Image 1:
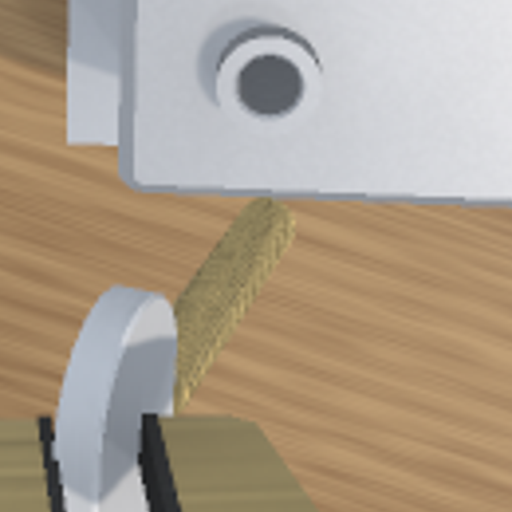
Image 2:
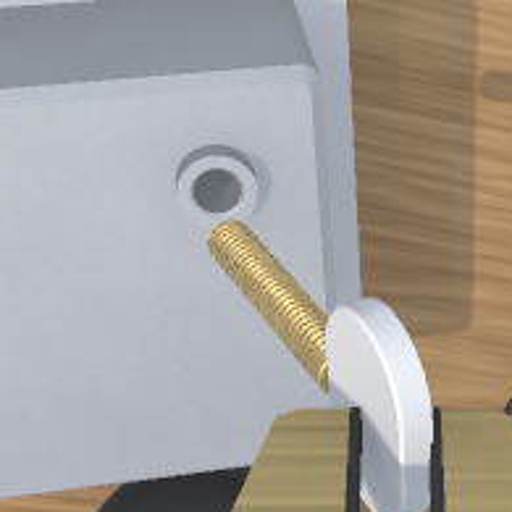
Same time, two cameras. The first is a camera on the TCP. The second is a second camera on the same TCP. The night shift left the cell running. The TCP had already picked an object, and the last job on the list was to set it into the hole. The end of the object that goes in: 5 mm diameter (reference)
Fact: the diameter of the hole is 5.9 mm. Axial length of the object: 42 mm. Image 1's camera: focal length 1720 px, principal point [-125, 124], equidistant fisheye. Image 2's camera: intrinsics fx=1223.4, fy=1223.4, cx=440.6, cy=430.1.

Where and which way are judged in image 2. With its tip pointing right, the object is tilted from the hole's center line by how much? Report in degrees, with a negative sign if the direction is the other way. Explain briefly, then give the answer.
Tip at [228, 239]
30 mm back along its center line: [352, 383]
If it were straight, that would be at [254, 405]
The difference has a component of 100.5 px right
At about 11.29 px/mm, that's 100.5 / 11.29 = 8.9 mm
Its back end leans asin(8.9 / 30) = 17° that way, so its tip points left
=> -17

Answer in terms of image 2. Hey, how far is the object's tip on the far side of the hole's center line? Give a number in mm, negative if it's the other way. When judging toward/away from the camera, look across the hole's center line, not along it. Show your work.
Image 2: tip at [228, 239], hole at [217, 192]
Image 1: tip at [268, 223], hole at [269, 86]
Let g be the gap along the axis, d the offset away from image 2's camera, and s the offset to the right in image 2
s ≈ 0.4 mm
In image 2 it looks 5.0 mm out along the axis: 0.45 g + 0.89 d = 5.0
In image 1 it looks 11.1 mm out along the axis: 0.37 g - 0.93 d - 0.08 s = 11.1
Solving: g = 19.5 mm, d = -4.2 mm
=> -4.2
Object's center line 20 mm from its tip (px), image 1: [191, 335]
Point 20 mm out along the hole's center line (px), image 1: [275, 177]
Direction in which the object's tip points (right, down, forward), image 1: [0.47, -0.36, 0.81]
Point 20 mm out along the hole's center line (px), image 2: [230, 277]
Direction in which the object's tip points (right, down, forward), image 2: [-0.49, -0.54, 0.68]
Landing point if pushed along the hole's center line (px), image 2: [215, 159]
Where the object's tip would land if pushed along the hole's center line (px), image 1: [263, 130]

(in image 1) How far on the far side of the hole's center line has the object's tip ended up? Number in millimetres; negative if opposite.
4.3

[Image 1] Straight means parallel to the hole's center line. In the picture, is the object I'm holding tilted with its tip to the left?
No

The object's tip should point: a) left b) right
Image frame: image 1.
a
